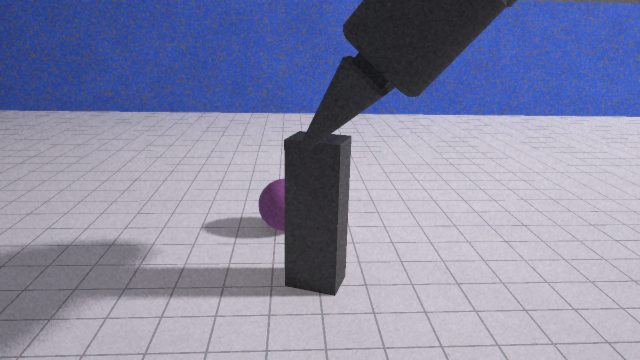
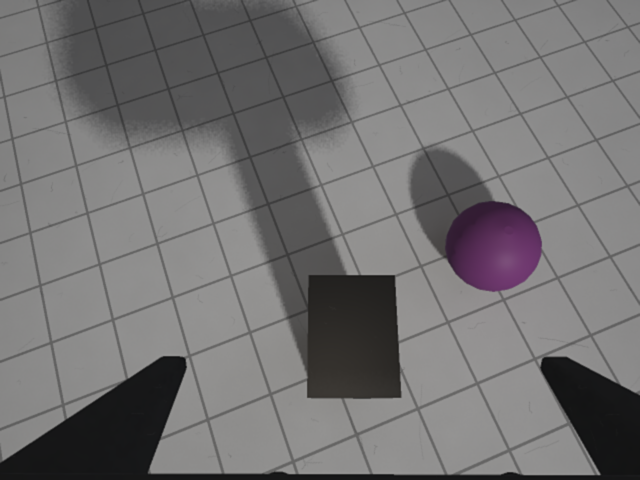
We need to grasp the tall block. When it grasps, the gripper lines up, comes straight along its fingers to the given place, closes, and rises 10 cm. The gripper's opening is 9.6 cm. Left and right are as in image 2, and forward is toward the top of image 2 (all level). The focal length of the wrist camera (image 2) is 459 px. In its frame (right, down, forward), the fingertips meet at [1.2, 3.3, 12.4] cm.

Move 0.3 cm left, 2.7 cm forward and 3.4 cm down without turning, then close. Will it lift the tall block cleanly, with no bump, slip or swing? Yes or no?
Yes
